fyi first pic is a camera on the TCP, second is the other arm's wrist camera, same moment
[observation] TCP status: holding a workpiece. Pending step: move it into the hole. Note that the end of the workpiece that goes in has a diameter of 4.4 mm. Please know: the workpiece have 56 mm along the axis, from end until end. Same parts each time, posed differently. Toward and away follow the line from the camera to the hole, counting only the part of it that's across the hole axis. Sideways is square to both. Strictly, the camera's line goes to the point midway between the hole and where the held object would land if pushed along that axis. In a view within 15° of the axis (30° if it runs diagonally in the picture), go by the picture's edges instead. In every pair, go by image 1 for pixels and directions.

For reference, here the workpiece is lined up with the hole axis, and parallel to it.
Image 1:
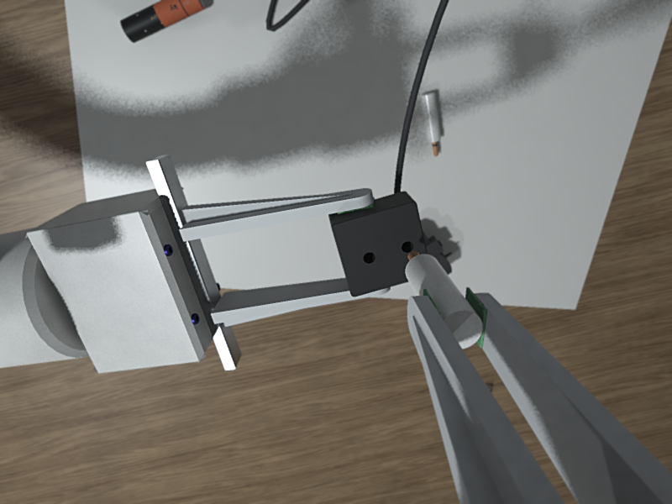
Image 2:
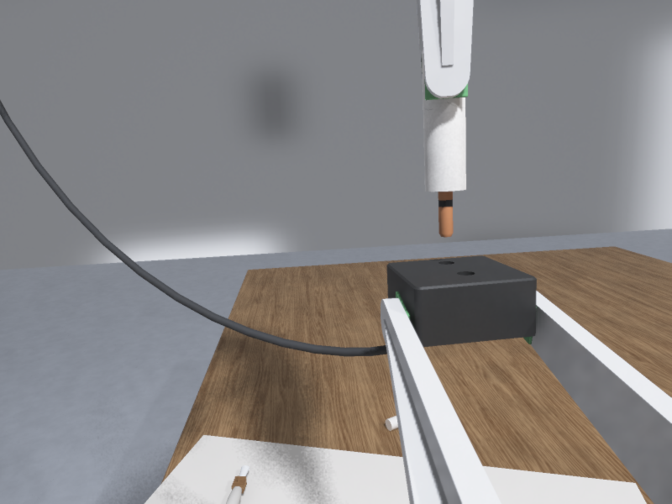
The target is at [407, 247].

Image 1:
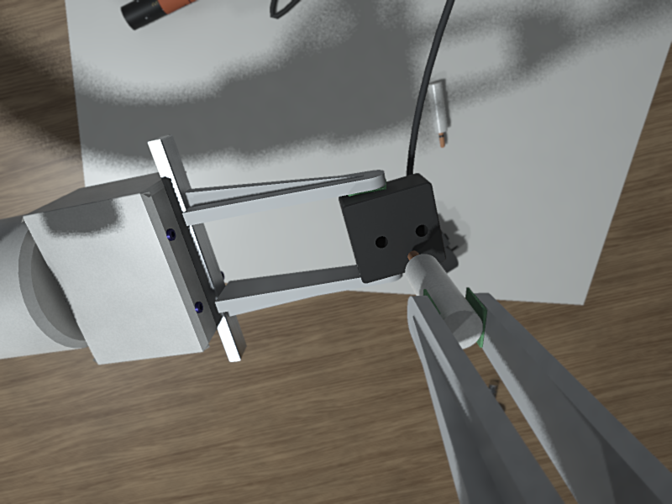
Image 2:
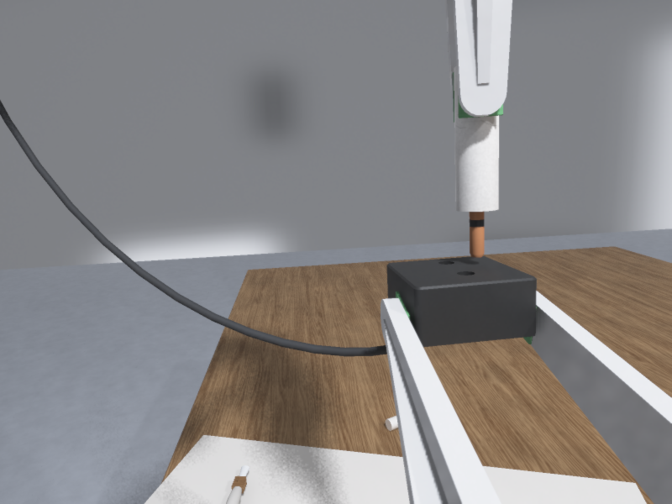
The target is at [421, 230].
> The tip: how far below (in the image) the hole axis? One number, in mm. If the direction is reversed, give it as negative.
+9
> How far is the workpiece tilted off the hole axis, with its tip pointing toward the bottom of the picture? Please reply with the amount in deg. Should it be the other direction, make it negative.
0
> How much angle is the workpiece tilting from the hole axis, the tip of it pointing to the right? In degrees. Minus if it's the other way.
0
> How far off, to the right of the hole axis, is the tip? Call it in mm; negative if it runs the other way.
-4
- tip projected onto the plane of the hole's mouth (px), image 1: [411, 252]
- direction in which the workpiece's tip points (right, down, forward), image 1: [-0.09, -0.37, 0.93]

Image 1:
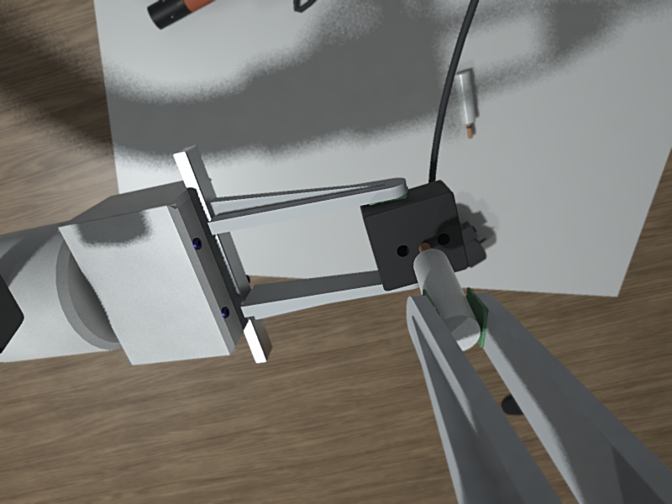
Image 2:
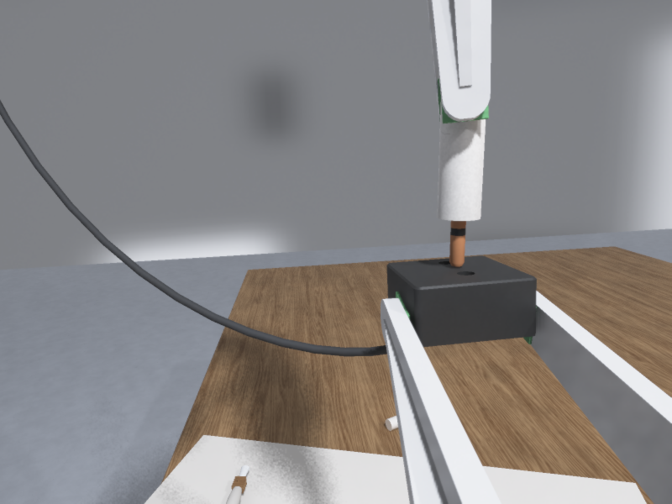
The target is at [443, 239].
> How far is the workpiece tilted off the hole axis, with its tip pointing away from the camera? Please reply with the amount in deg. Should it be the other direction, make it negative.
-1
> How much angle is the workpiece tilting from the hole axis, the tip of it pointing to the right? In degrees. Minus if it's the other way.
+3
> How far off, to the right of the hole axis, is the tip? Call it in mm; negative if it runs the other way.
-8
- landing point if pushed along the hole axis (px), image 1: [423, 246]
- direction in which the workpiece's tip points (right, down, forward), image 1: [0.00, -0.45, 0.90]

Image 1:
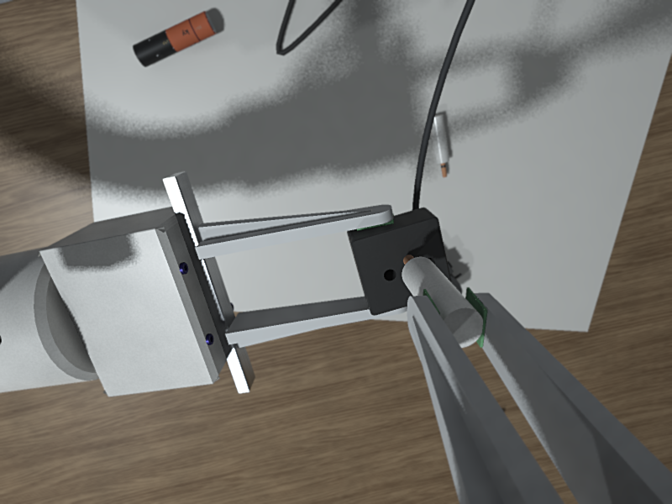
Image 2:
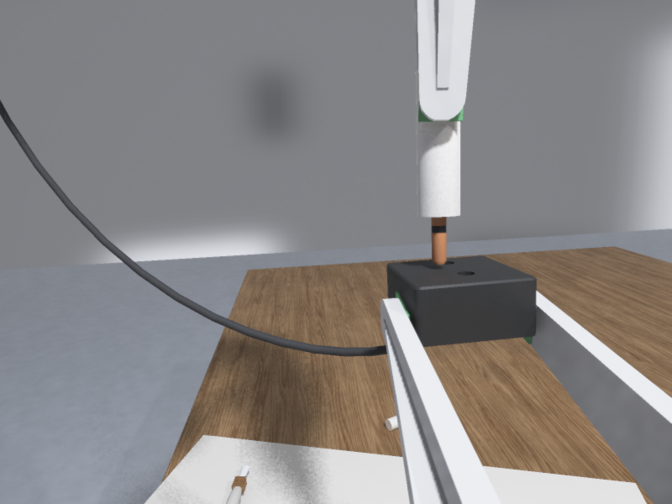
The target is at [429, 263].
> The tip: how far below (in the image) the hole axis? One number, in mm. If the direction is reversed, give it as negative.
-3
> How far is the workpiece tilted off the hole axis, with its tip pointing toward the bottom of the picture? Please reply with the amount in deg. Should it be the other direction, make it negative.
-1
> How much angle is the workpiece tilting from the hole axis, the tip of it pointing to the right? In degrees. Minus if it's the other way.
-2
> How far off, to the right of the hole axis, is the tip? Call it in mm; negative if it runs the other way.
-9
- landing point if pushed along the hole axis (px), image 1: [407, 257]
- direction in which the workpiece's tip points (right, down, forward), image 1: [-0.12, -0.33, 0.94]
